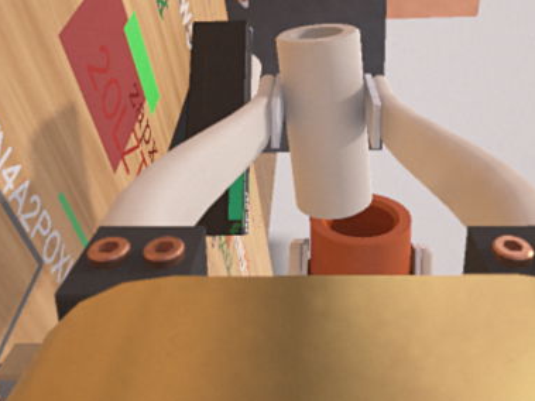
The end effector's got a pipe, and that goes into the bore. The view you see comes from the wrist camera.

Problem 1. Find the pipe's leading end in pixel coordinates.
[333, 198]

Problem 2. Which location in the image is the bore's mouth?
[360, 216]

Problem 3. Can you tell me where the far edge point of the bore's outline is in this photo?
[359, 199]

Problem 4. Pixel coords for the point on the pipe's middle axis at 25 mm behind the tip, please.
[327, 132]

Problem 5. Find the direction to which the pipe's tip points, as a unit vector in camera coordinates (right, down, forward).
[0.09, 0.96, 0.28]

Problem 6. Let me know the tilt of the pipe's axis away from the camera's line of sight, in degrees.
60.5

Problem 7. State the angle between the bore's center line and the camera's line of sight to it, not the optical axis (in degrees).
60.7

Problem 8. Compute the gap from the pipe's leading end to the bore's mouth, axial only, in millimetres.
21.5

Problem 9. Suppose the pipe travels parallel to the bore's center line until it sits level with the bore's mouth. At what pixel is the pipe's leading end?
[333, 252]

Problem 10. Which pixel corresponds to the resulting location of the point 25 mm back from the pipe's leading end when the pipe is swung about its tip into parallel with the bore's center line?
[334, 130]

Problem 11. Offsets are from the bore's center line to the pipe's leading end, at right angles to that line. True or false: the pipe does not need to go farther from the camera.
False

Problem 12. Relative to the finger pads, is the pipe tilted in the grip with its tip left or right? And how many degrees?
6.1° right

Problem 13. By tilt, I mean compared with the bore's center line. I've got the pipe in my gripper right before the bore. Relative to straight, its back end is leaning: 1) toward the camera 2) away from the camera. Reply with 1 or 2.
1

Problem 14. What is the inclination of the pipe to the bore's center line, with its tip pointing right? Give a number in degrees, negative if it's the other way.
+5.2

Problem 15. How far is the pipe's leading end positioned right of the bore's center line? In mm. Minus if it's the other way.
-10.0
